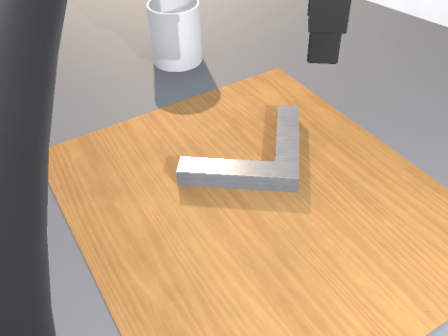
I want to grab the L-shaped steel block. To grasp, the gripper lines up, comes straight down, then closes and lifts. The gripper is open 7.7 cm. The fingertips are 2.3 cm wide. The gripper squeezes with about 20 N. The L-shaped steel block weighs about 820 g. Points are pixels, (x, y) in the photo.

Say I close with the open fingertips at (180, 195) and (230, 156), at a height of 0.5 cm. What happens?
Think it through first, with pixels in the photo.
Way in: clear.
The fingers overlap it by 1.4 cm from their tips.
Width at the pads: 4.2 cm
Once gripped, the pads press on it about 10° from head-on.
Weight: about 820 g
Center of mass: (261, 157), 6.2 cm horizontally from the middle of where it's gripped
That's more twist than the pads can resist.
Answer: It swings in the fingers, since they grip too far from its center of mass.
